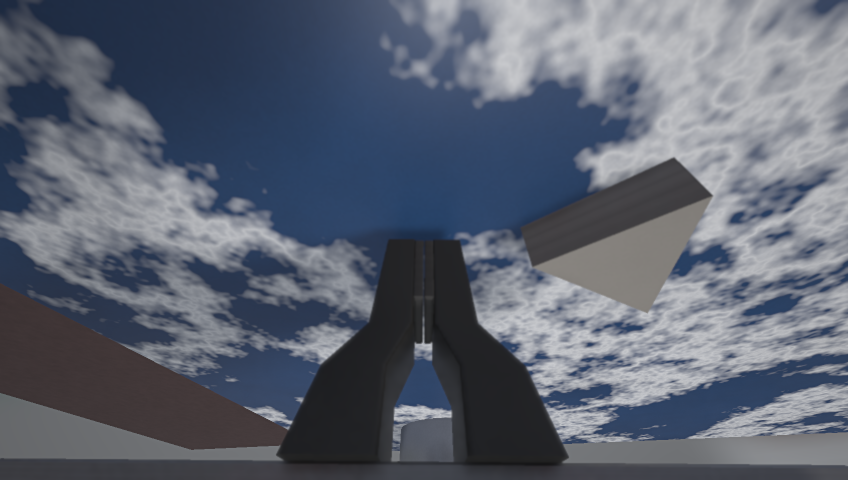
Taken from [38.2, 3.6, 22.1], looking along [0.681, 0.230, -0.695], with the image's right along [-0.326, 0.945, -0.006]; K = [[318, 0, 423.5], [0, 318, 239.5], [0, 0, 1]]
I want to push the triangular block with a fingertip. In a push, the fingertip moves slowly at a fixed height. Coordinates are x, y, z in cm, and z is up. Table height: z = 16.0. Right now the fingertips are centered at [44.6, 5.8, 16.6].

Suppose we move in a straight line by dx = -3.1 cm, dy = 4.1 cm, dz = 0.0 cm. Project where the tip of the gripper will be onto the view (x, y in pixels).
[628, 225]

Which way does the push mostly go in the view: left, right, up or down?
right

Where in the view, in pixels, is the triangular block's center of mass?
[614, 245]

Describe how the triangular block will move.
It slides, and turns clockwise by about 45° (seen from above).

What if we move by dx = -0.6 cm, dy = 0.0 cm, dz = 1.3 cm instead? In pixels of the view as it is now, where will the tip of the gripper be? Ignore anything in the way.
[432, 295]
